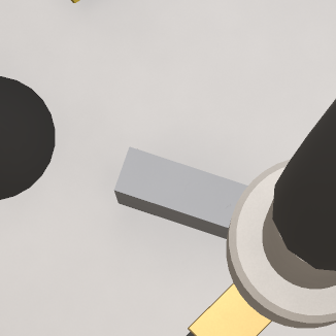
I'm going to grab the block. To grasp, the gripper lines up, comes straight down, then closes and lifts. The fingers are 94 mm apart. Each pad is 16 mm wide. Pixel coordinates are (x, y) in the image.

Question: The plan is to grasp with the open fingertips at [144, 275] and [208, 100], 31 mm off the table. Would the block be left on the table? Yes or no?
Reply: No
